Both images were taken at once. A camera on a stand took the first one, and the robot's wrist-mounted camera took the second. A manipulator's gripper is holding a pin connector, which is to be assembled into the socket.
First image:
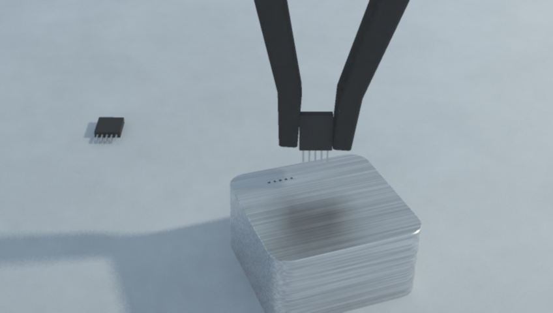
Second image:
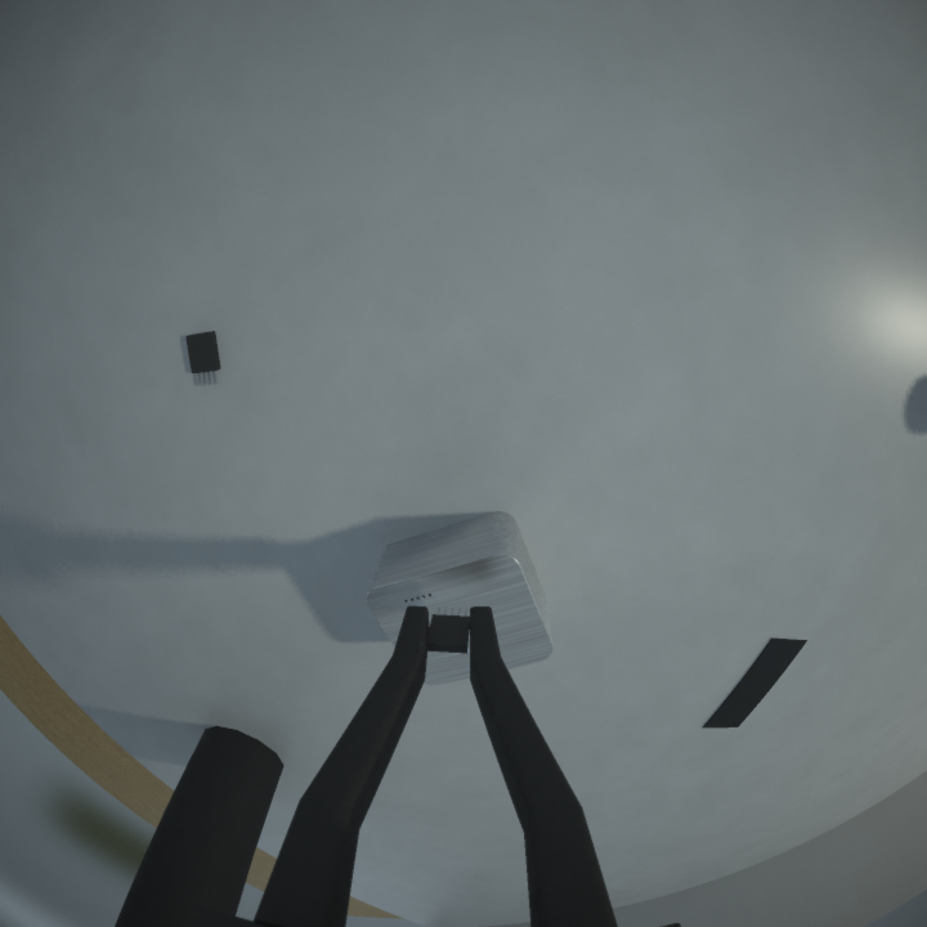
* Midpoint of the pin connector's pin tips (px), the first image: (315, 161)
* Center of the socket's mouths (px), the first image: (280, 180)
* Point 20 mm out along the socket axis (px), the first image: (281, 139)
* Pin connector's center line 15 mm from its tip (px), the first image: (315, 129)
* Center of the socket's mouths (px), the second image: (417, 598)
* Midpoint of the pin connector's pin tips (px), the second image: (453, 608)
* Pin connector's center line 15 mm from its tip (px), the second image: (448, 634)
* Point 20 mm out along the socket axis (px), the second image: (410, 633)
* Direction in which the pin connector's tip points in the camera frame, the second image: [0.07, -0.33, 0.94]
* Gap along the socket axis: 8.1 mm
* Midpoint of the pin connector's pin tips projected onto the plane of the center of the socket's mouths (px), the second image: (454, 594)
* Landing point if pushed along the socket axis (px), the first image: (314, 177)
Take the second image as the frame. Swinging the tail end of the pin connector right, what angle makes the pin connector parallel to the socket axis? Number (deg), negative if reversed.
2
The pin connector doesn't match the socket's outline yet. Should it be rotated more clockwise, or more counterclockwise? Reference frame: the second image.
It should be rotated more counterclockwise.
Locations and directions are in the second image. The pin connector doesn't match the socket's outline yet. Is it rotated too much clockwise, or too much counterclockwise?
It's rotated too much clockwise.
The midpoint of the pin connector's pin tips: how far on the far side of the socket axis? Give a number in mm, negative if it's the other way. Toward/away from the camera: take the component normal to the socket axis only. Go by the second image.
-4.8
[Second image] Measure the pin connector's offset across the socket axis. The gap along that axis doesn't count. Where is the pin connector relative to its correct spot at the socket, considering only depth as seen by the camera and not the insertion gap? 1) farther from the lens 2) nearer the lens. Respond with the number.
2
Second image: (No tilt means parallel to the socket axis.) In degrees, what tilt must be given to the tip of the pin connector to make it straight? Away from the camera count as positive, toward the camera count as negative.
-3°
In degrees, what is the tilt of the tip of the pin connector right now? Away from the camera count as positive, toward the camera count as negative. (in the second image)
+3°
